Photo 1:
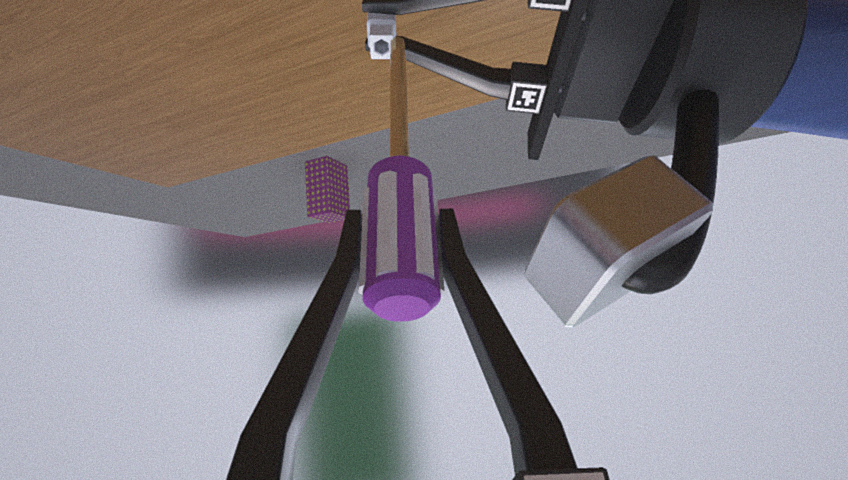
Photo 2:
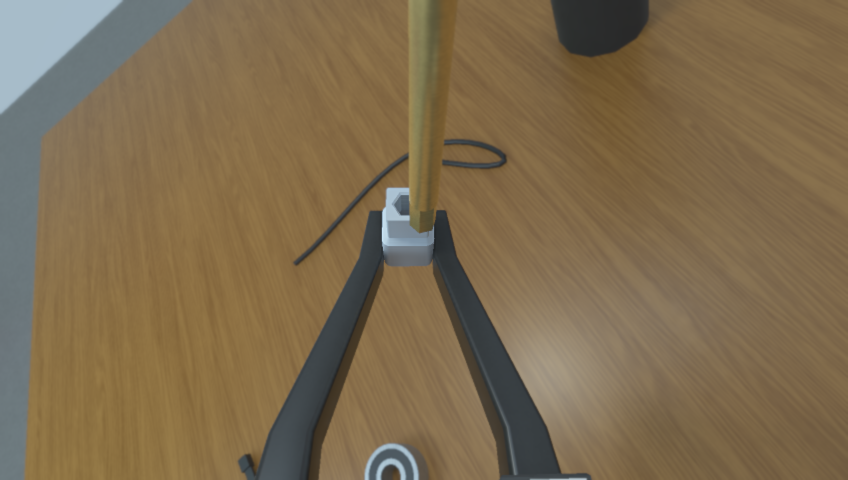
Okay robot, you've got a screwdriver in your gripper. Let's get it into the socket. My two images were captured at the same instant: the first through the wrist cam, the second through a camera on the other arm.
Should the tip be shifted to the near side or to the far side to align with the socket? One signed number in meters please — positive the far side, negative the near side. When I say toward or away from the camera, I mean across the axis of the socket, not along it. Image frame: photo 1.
0.004

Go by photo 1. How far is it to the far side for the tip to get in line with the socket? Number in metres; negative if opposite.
0.004

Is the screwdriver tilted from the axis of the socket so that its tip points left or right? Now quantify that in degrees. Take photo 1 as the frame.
0°

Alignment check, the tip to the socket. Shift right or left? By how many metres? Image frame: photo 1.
left, 0.007 m

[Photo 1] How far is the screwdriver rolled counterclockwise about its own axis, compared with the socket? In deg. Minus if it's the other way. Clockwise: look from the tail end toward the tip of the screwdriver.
14

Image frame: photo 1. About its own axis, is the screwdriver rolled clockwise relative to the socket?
no
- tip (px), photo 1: (397, 42)
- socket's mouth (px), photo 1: (381, 47)
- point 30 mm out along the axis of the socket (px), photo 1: (380, 89)
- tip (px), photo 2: (422, 223)
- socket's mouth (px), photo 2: (407, 203)
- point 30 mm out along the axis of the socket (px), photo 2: (407, 115)
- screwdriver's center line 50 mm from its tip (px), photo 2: (431, 36)
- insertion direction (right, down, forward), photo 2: [-0.03, 0.49, 0.87]
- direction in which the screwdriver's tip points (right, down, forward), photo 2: [-0.03, 0.49, 0.87]
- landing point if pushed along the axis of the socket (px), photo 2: (422, 227)
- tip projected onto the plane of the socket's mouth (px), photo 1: (397, 39)
